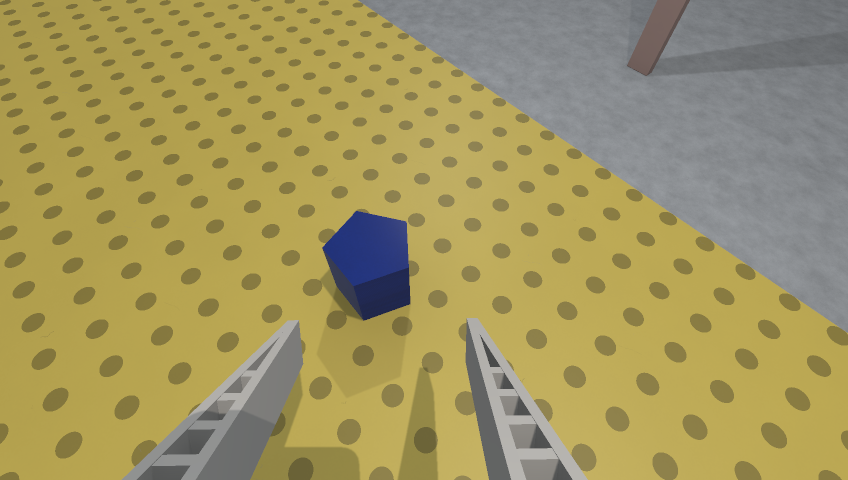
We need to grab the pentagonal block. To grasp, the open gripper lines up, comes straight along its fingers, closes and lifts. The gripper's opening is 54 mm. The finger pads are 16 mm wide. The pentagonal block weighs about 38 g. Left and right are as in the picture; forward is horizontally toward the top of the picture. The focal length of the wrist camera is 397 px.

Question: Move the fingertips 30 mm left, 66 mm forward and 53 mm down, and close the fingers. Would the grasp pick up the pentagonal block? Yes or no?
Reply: No
